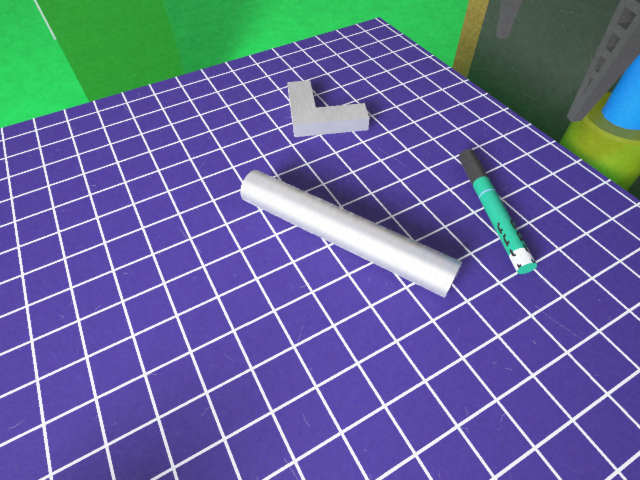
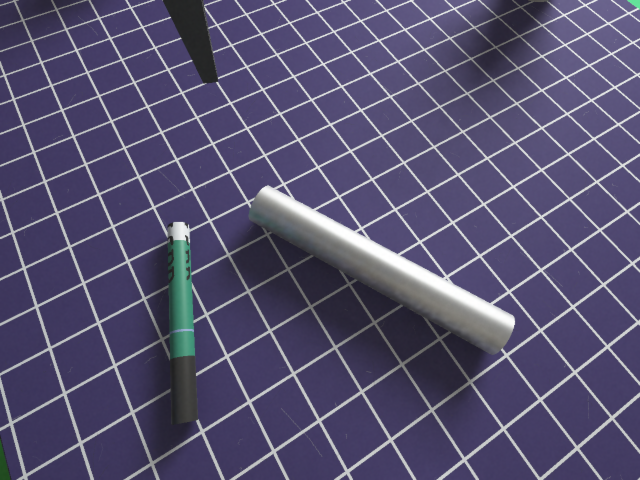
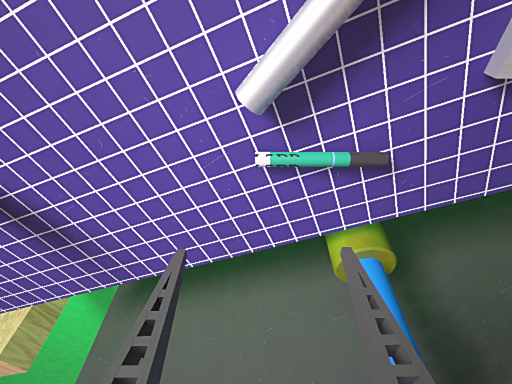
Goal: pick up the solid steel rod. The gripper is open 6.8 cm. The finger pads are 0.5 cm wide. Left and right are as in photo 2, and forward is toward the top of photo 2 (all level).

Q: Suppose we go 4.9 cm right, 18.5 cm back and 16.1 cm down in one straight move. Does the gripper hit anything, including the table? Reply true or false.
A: false
